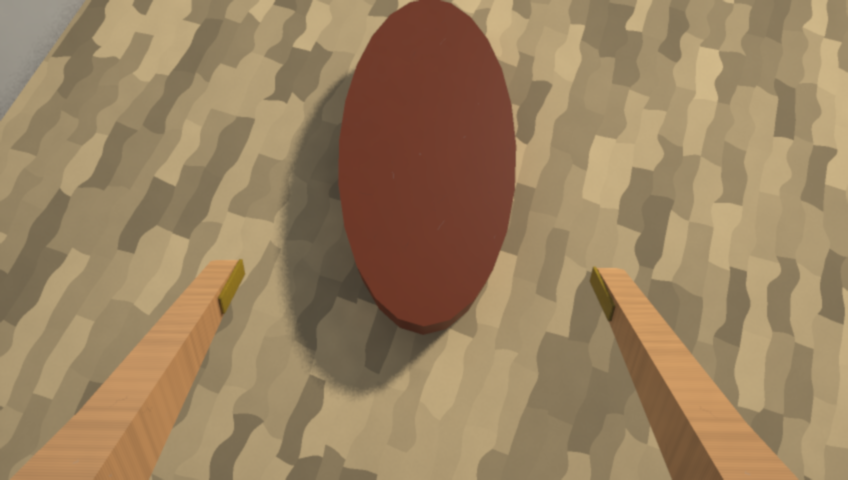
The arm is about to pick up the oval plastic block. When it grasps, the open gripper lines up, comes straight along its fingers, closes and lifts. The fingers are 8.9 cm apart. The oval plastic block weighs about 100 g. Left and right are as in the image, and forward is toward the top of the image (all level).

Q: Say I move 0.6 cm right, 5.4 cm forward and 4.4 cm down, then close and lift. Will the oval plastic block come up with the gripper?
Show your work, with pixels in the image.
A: Open fingertips: (312, 157) and (552, 163)
Their height above the table: 0.8 cm
Way in: clear.
The fingers overlap it by 1.8 cm from their tips.
Width at the pads: 6.2 cm
Once gripped, the pads press on it head-on.
Weight: about 100 g
Center of mass: (427, 155)
The pads can hold that.
Answer: Yes
